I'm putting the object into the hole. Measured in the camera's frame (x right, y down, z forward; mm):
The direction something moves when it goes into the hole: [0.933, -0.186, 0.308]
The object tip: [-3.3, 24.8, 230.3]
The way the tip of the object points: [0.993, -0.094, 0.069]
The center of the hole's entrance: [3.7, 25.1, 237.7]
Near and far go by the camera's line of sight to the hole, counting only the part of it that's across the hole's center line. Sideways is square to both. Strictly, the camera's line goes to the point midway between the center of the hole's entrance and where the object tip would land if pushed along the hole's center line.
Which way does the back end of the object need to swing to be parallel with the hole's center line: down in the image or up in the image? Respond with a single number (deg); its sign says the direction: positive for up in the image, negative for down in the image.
-7.3
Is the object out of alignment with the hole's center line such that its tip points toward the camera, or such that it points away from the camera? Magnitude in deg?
toward, 13.2 degrees
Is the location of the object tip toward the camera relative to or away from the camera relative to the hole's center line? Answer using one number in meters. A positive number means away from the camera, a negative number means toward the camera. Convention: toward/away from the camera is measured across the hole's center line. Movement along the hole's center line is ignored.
-0.0051
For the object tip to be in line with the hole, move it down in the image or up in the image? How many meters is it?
down, 0.0011 m
